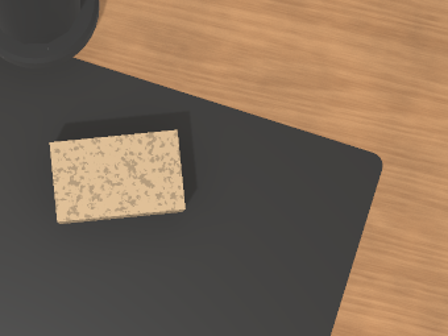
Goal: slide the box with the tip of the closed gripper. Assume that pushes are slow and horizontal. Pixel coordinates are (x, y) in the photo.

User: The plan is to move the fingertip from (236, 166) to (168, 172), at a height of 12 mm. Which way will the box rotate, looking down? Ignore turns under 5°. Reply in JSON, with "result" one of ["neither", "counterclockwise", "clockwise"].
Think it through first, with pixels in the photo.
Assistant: In the photo, it goes mostly left.
The center of mass is at (117, 177).
The push's line passes through the center of mass.
Pushing left, through the center of mass, slides it with almost no turn.
Answer: {"result": "neither"}
